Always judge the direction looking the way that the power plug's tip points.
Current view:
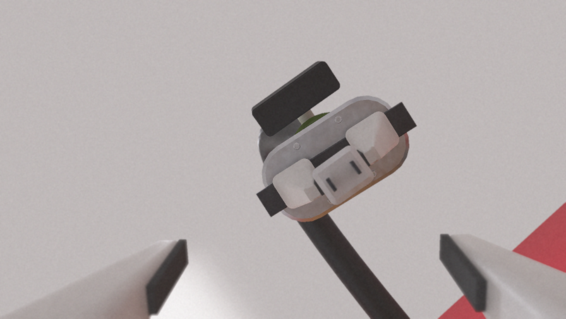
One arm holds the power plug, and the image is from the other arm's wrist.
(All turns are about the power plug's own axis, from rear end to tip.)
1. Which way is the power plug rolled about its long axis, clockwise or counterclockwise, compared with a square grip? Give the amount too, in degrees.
clockwise, 3.5°
